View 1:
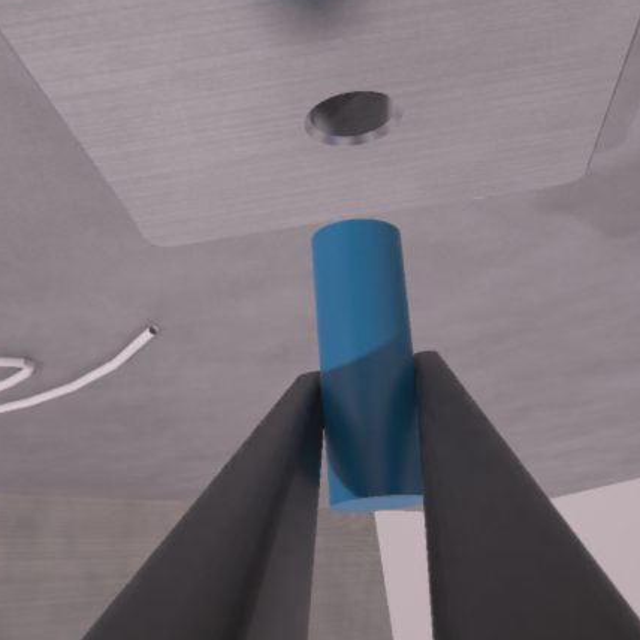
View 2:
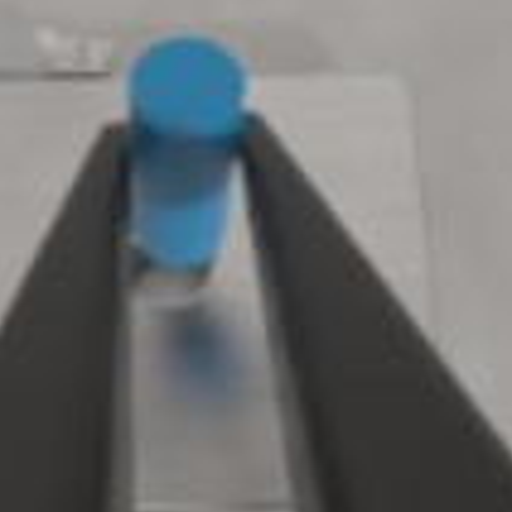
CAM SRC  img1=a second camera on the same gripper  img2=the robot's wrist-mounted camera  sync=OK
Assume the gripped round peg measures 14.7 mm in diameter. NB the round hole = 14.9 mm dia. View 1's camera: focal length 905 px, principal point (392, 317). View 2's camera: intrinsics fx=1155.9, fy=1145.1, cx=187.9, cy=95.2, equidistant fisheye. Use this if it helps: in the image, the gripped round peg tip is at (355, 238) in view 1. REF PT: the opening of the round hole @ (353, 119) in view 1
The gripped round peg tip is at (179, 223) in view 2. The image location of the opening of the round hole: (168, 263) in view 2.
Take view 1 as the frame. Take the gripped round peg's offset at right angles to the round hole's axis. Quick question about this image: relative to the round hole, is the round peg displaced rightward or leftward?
It's displaced leftward.
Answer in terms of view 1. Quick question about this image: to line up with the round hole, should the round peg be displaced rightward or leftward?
It should be displaced rightward.
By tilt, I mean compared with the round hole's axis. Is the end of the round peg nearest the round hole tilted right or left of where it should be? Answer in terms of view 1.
right
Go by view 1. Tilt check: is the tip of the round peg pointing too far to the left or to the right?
right
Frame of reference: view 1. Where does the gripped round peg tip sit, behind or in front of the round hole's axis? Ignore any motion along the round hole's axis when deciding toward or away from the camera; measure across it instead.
In front
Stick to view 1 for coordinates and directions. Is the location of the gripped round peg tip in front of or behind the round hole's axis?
In front
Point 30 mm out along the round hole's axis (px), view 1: (380, 277)
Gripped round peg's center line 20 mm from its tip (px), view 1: (366, 355)
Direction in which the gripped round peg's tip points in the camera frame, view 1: [-0.09, -0.94, 0.34]
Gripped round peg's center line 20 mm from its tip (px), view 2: (182, 167)
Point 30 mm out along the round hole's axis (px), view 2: (158, 190)
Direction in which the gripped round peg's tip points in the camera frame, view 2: [-0.03, 0.50, 0.86]
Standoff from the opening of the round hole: 24 mm
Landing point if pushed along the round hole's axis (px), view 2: (185, 279)
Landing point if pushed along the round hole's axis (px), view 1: (335, 113)
